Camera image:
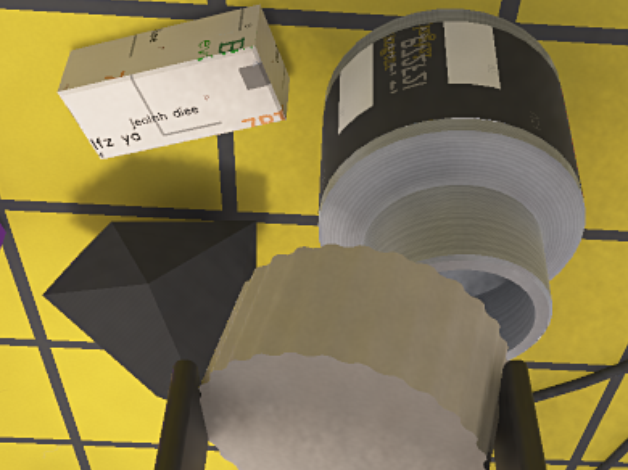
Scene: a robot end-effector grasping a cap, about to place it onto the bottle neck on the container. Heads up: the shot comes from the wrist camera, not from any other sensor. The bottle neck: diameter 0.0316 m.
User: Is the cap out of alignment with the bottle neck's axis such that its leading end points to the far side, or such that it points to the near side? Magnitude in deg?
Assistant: Far side, 2°
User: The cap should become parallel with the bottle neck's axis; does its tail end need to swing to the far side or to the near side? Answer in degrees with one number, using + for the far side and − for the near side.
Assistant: 2
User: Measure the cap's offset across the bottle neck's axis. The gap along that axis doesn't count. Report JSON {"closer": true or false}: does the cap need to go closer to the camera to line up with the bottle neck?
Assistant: {"closer": false}
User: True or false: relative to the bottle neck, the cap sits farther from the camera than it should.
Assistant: False
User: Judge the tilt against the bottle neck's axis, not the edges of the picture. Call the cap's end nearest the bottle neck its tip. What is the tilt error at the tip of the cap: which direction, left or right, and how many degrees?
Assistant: Right, 13°
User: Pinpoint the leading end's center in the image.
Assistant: (370, 342)
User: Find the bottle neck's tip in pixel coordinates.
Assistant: (456, 320)
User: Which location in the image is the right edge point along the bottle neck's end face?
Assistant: (548, 317)
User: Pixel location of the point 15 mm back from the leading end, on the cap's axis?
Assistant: (342, 432)
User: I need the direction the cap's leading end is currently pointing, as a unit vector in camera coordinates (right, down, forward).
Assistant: [0.25, -0.76, 0.61]
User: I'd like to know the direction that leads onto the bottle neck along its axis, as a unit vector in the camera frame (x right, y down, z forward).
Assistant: [0.01, -0.79, 0.61]
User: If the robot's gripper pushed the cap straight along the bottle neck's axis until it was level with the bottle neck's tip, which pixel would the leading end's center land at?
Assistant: (370, 239)
